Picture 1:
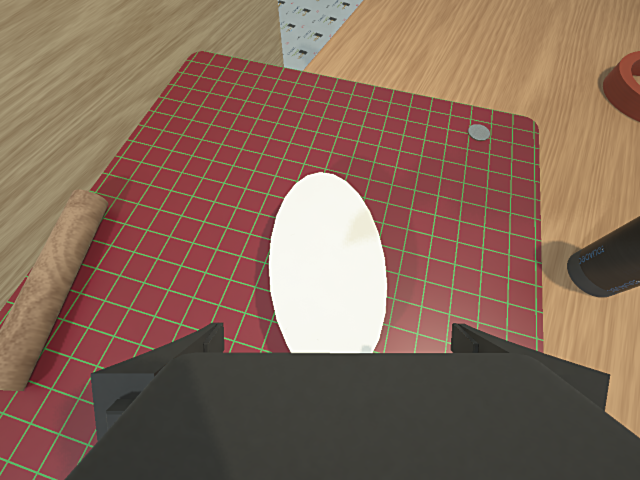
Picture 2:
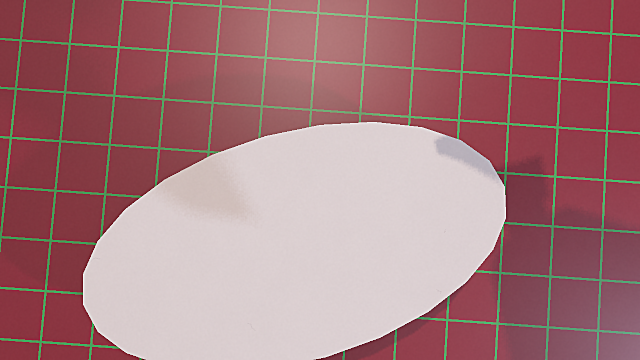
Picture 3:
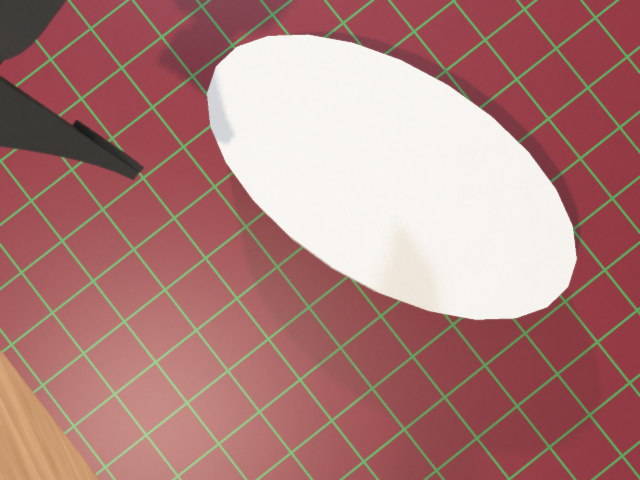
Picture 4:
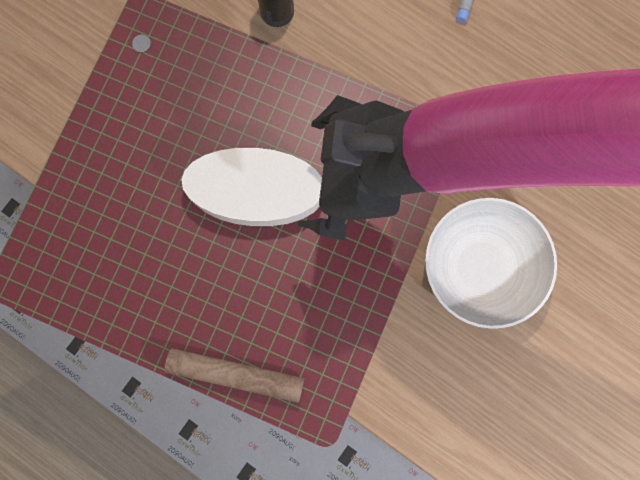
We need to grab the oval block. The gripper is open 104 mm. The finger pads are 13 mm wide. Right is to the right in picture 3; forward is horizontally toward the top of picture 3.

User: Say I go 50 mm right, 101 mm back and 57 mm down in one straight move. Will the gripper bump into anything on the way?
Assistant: No
